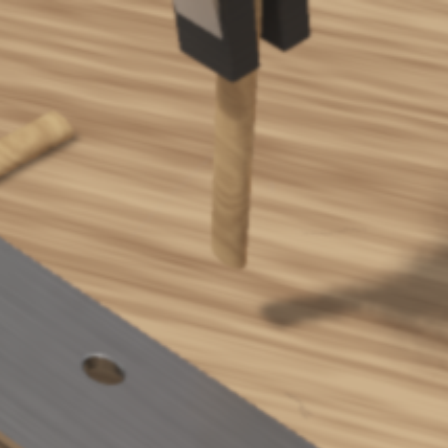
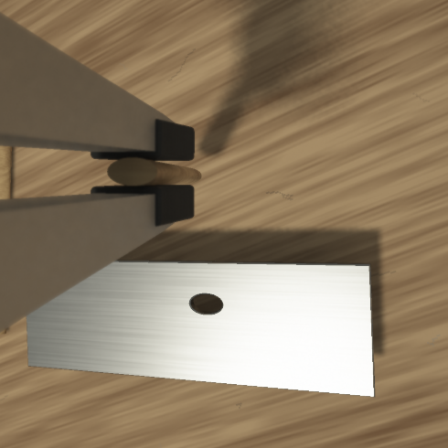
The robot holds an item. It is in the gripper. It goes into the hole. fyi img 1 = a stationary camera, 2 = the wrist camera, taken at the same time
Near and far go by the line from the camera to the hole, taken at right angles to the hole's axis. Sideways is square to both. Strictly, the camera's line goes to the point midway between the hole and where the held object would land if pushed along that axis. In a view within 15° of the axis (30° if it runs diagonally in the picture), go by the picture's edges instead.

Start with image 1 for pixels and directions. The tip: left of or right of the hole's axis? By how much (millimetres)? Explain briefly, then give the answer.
Tip at x=228, y=254, hole at x=103, y=369
Gap along the axis ≈ 1.0 mm
Pushed straight in, it lands at x=229, y=258
Its miss has a component of 143.3 px right
Scale that way ≈ 4.82 px/mm
Offset = 143.3 / 4.82 = 29.7 mm
Final answer: 29.7 mm right
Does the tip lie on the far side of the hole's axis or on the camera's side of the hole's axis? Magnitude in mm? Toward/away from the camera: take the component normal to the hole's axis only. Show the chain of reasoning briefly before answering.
Image 1: tip at x=228, y=254, hole at x=103, y=369
Image 2: tip at x=186, y=175, hole at x=206, y=304
Let g be the gap along the axis, d the offset away from image 1's camera, and s the offset to the right in image 1
s ≈ 29.7 mm
In image 1 it looks 19.0 mm out along the axis: 0.73 g + 0.68 d - 0.04 s = 19.0
In image 2 it looks -35.7 mm across the axis (down is positive): -0.96 d - 0.28 s = -35.7
Solving: g = 1.1 mm, d = 28.5 mm
Final answer: 28.5 mm to the far side
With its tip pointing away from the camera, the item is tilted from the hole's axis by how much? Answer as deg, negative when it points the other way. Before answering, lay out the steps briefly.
If it were straight, the item would be seen about 50° from end-on
It's seen about 43° from end-on
Its back end leans 50 - 43 = 7° towards the camera, so its tip points away from the camera
Final answer: 7
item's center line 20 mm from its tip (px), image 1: x=231, y=185
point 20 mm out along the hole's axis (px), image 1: x=86, y=293
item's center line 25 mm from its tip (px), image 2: x=175, y=175
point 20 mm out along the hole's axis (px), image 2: x=187, y=318
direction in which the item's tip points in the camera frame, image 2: [0.19, 0.00, 0.98]
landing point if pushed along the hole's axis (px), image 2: x=187, y=175
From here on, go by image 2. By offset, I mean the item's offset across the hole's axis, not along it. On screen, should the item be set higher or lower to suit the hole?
lower
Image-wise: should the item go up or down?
Down
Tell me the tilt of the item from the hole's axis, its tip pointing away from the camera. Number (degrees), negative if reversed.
10
